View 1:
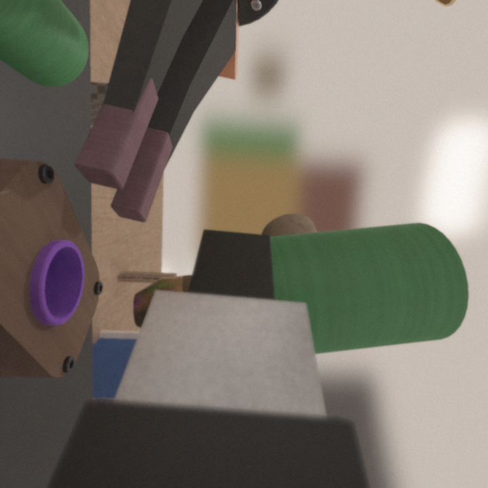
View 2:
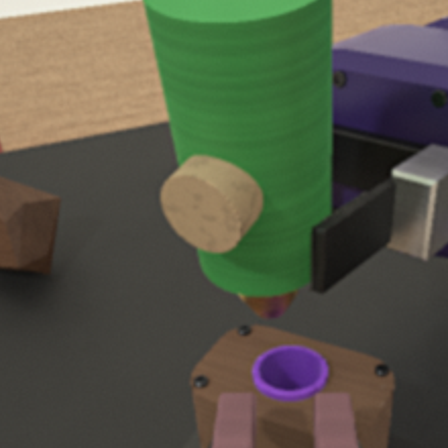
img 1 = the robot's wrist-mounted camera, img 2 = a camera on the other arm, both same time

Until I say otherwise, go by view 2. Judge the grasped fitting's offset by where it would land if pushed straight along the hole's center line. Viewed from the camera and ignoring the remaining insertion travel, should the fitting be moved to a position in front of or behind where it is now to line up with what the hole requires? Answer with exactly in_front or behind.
in_front

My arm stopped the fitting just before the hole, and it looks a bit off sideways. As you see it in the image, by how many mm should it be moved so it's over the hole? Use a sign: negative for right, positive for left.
-5.1 mm

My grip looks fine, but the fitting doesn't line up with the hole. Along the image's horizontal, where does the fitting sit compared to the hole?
To the left of it.

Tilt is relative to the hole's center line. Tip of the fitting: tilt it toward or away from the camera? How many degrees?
Toward, 8°

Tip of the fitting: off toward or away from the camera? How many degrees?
Away, 8°

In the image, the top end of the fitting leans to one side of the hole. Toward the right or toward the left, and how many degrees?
Toward the left, 2°
